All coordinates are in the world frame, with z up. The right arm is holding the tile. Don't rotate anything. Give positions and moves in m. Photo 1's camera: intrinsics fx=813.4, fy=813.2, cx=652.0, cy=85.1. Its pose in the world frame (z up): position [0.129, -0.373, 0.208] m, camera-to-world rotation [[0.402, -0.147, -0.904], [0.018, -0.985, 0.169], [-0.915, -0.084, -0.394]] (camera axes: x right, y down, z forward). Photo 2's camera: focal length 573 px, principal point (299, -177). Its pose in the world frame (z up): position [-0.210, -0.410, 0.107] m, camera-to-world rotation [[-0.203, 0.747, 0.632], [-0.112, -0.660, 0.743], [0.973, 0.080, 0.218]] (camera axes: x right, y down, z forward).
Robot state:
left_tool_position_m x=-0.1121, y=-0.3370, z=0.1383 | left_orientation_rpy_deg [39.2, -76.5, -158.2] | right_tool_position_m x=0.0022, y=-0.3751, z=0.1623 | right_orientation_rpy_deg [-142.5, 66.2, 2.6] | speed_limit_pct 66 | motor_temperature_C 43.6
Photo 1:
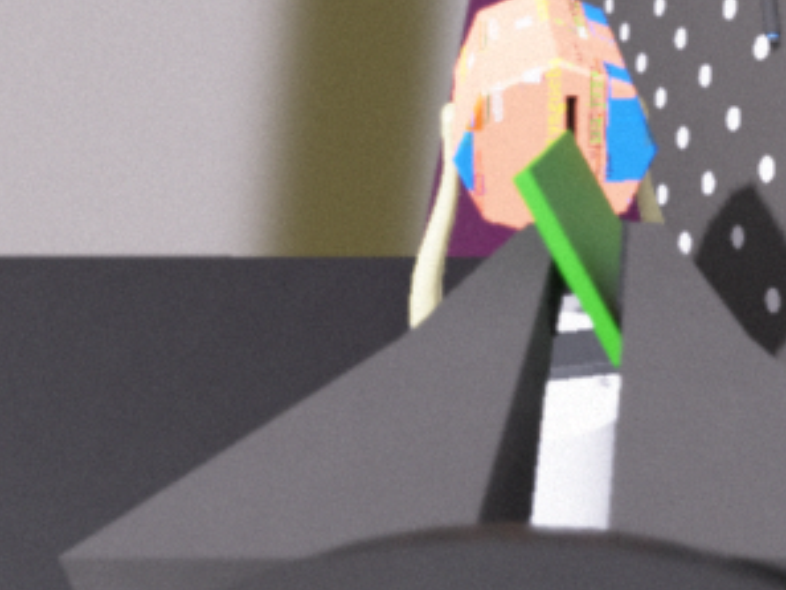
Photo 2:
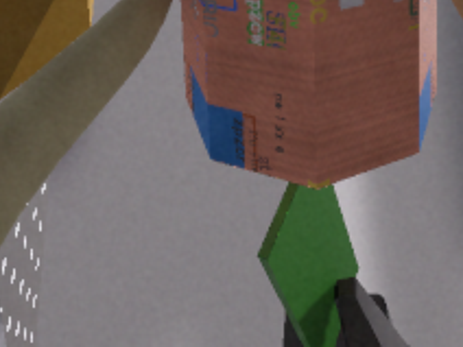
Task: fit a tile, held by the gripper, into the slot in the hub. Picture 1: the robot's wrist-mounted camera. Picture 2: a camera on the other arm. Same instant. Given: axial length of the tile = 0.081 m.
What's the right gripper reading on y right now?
-0.3751 m

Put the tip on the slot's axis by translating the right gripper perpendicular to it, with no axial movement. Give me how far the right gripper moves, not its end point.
x=-0.0037, y=-0.0051, z=0.0009

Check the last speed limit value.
66%
